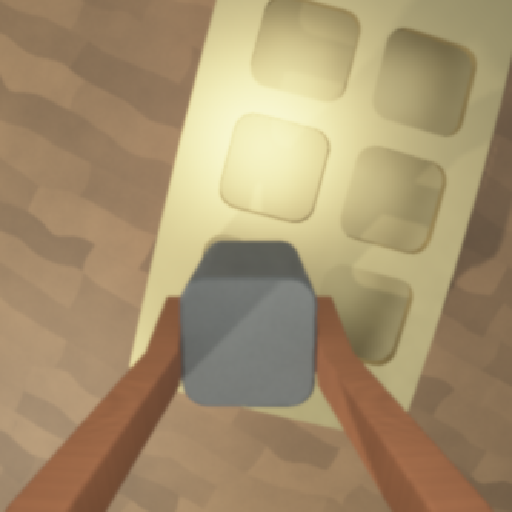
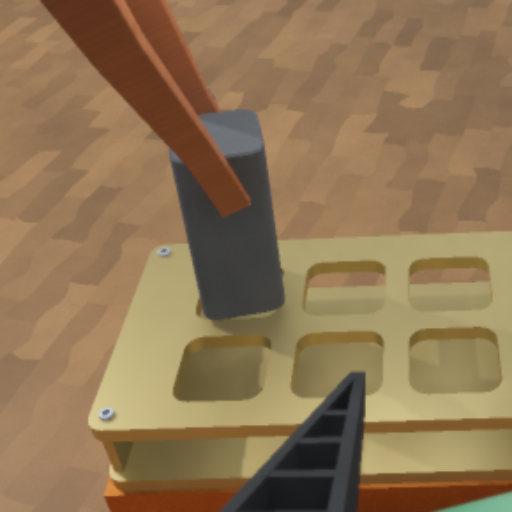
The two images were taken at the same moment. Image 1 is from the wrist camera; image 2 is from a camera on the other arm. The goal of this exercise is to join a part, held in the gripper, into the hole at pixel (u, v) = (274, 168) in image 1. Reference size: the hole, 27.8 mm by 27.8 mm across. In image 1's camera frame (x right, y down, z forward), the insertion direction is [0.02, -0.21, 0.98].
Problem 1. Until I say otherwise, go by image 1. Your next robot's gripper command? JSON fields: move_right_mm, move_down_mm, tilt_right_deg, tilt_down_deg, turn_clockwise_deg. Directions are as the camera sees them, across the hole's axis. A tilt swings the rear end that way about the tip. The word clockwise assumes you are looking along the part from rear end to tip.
{"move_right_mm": 6.4, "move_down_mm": -34.1, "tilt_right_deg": 0, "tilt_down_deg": 2, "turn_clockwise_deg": 14}
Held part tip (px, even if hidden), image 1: (251, 286)
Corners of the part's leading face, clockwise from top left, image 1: (206, 242), (297, 242), (295, 330), (207, 330)
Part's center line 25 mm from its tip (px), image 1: (250, 305)
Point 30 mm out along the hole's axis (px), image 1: (277, 173)
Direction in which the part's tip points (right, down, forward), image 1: [0.02, -0.18, 0.98]
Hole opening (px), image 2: (344, 287)
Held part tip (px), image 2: (242, 290)
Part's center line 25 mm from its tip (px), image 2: (231, 231)
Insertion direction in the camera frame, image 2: [0.05, 0.78, 0.62]
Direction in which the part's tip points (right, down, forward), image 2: [0.02, 0.79, 0.61]
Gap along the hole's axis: 2.0 mm
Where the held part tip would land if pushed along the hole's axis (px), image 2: (243, 295)
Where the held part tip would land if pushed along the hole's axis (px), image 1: (251, 285)
